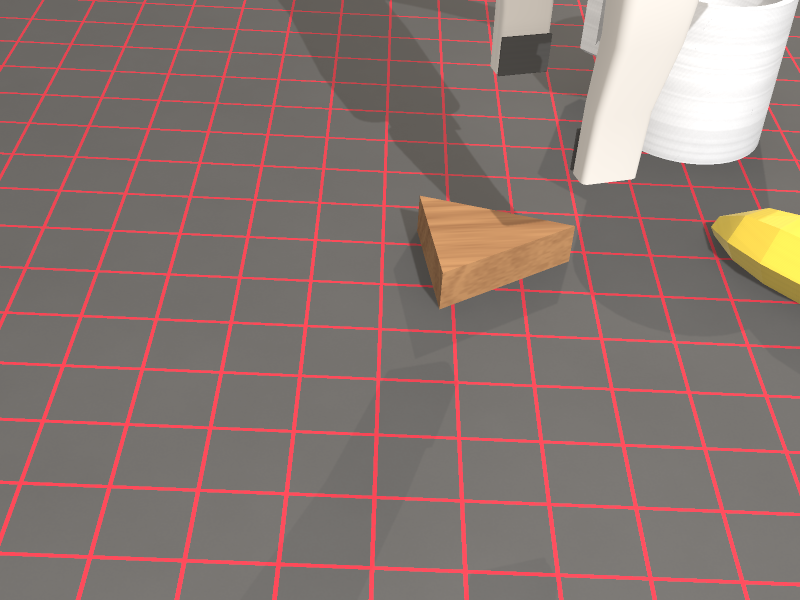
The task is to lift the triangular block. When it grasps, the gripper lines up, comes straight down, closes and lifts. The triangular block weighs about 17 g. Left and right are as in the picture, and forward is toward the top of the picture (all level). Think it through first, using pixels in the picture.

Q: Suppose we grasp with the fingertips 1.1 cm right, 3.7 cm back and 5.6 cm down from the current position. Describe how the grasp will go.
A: Open fingertips: [541, 241] and [617, 353]
Their height above the table: 1.1 cm
Way in: a finger hits the triangular block at [519, 230].
Answer: A finger hits the triangular block on the way in.
